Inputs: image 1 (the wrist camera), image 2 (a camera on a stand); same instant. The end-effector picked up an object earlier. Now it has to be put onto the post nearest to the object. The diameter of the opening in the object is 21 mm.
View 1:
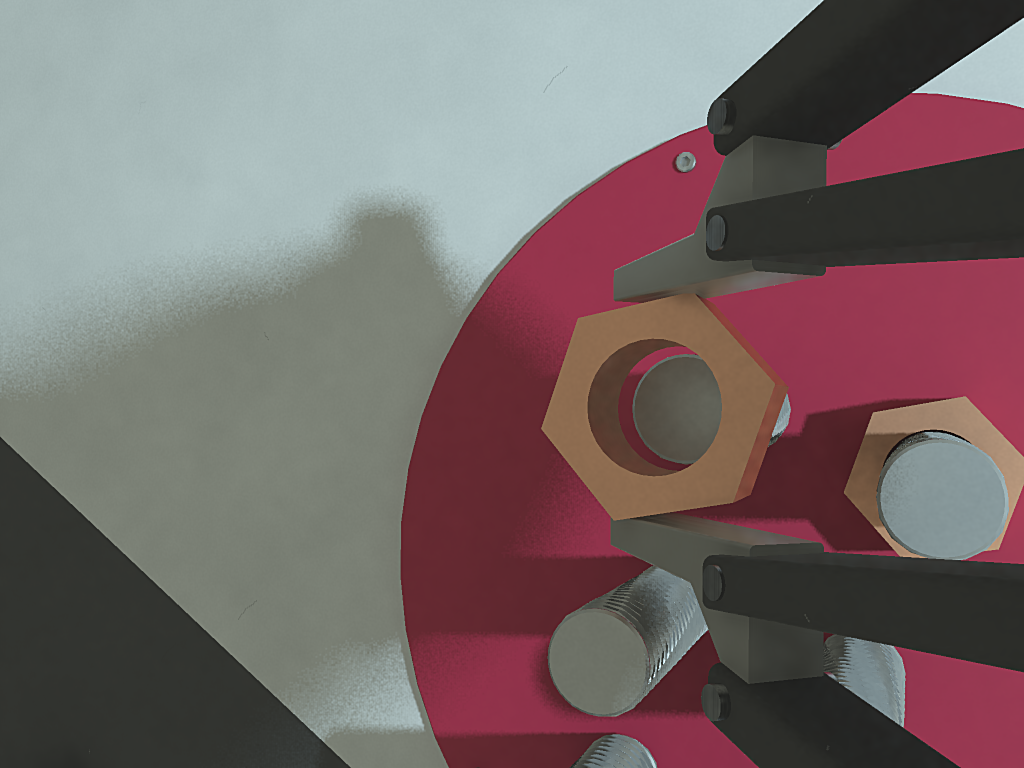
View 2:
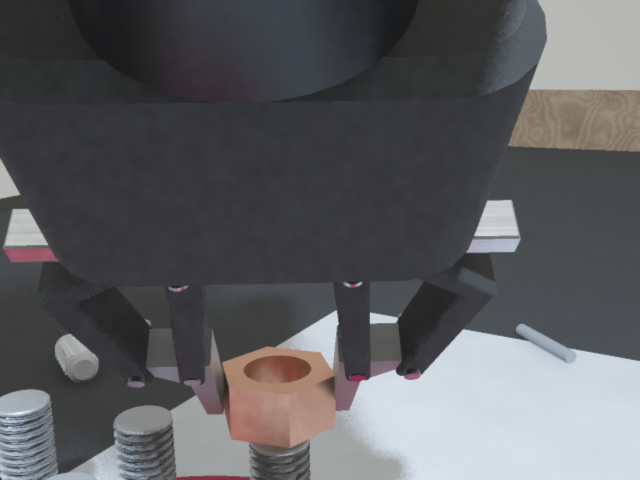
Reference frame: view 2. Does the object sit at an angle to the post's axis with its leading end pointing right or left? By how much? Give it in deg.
0°

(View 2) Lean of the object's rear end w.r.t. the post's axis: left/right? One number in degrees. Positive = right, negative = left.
0

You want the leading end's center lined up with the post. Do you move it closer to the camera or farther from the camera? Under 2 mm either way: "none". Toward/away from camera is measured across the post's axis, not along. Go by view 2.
none

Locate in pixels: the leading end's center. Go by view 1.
(677, 408)

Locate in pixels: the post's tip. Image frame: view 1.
(684, 408)

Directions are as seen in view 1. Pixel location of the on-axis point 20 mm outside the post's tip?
(656, 407)

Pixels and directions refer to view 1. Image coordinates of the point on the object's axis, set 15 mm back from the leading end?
(656, 407)

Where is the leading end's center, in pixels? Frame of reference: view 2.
(278, 418)

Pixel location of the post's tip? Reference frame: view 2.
(279, 437)

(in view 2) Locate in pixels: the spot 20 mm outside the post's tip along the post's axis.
(277, 378)

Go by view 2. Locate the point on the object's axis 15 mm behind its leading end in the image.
(277, 374)

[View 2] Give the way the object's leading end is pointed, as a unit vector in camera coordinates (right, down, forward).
[0.01, 0.97, 0.24]

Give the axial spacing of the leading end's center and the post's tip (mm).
6.4 mm

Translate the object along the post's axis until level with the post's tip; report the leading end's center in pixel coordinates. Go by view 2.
(279, 437)

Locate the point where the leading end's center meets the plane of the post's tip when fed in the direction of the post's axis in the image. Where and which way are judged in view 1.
(686, 408)
